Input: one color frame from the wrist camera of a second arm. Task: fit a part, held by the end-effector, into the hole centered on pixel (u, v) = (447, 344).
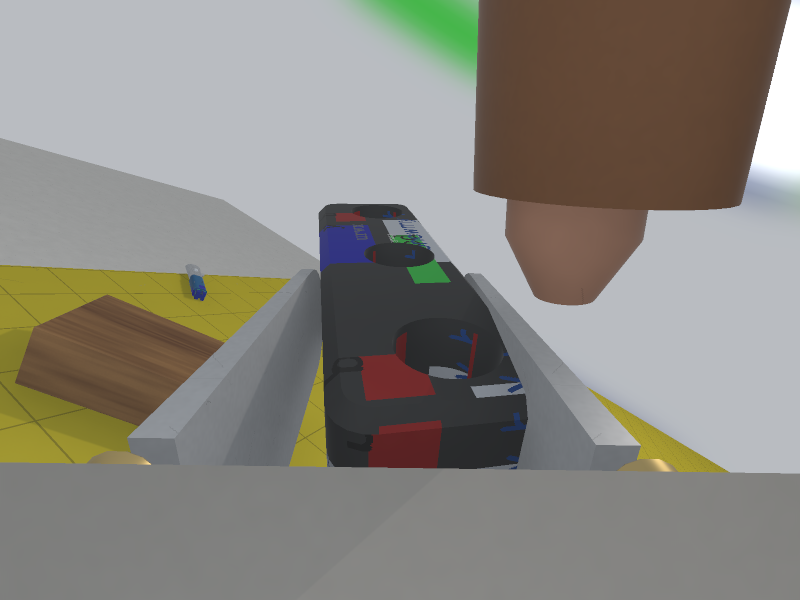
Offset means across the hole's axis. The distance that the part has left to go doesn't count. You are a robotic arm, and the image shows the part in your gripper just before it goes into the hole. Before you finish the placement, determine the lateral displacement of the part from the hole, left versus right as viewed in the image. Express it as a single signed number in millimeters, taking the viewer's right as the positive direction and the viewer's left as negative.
+13.3 mm
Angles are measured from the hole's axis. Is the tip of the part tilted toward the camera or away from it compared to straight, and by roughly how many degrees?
Toward the camera, 5°
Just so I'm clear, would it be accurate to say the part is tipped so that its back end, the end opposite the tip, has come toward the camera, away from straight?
No
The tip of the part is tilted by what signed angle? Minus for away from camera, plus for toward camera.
+5°
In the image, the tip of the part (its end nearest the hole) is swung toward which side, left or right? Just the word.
right
